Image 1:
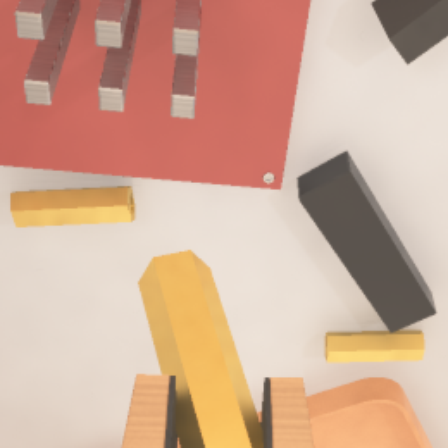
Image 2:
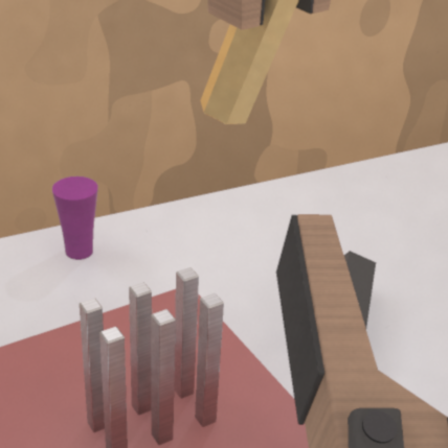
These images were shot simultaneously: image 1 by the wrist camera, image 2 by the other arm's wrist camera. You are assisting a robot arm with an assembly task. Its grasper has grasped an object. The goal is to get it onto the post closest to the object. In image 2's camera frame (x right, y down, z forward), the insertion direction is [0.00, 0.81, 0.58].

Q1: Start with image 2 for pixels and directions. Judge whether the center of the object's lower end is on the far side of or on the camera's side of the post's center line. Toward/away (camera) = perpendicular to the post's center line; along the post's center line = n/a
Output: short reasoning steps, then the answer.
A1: Image 2: leading end at [222, 112], post at [211, 299]
Image 1: leading end at [174, 274], post at [182, 107]
Let g be the gap along the axis, d the offset away from image 2's camera, and s the offset to the right in image 2
s ≈ 0.2 mm
In image 2 it looks 55.6 mm out along the axis: 0.78 g + 0.63 d = 55.6
In image 1 it looks 32.0 mm out along the axis: 0.48 g - 0.76 d + 0.44 s = 32.0
Solving: g = 69.7 mm, d = 2.0 mm
Answer: Far side
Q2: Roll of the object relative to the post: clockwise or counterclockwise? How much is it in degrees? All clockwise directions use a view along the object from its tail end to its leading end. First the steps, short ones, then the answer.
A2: Across its leading end, its midline runs from [209, 101] to [235, 124]
Matched to the post, that would run from [211, 101] to [233, 124]
So it's rolled about 7° counterclockwise
Answer: 7° counterclockwise
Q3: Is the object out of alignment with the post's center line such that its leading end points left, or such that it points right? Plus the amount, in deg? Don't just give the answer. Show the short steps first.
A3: Leading end at [222, 112]
30 mm back along its center line: [260, 18]
If it were straight, that would be at [227, 13]
The difference has a component of 33.4 px right
At about 3.64 px/mm, that's 33.4 / 3.64 = 9.2 mm
Its tail end leans asin(9.2 / 30) = 18° that way, so its leading end points left
Answer: 18° left
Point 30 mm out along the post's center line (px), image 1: [177, 171]
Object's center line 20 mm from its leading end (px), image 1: [196, 351]
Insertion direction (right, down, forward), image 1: [-0.02, -0.77, 0.63]
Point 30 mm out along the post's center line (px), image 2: [215, 227]
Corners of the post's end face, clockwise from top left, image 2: [201, 297], [214, 292], [222, 301], [209, 306]
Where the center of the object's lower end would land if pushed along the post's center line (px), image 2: [212, 295]
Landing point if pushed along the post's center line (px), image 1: [187, 102]
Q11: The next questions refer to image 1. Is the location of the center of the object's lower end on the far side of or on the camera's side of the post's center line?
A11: Camera's side
